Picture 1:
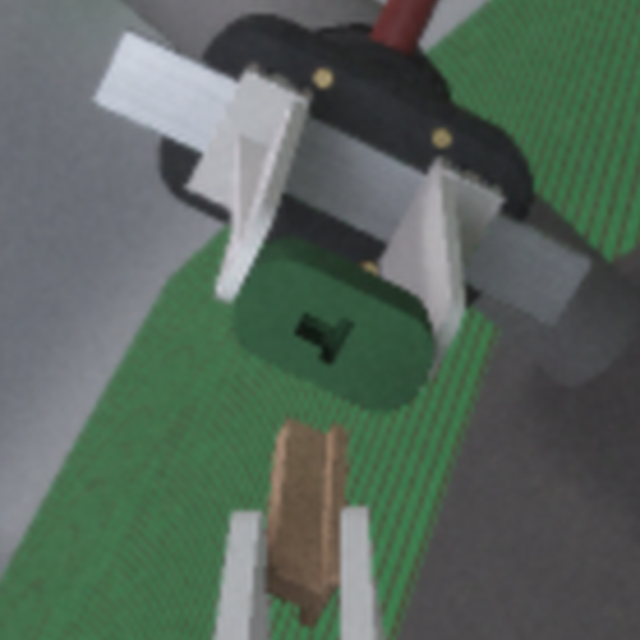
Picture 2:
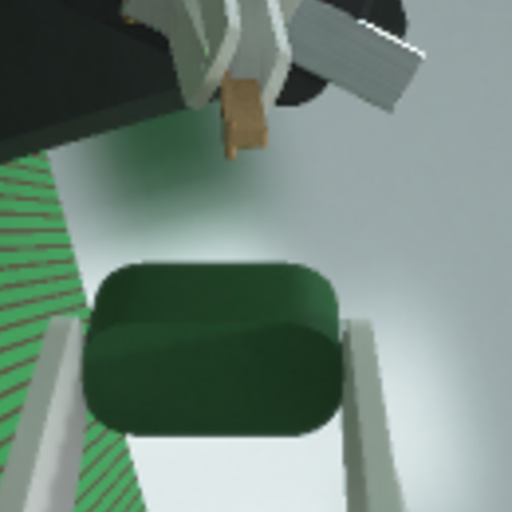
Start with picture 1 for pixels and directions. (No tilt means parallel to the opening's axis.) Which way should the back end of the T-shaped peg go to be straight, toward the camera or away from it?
Toward the camera, by 7°.
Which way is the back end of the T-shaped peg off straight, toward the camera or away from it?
Away from the camera, by 7°.
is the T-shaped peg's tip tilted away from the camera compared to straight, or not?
no
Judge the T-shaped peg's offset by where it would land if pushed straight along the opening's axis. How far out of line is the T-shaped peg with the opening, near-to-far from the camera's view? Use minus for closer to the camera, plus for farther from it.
-3.1 mm
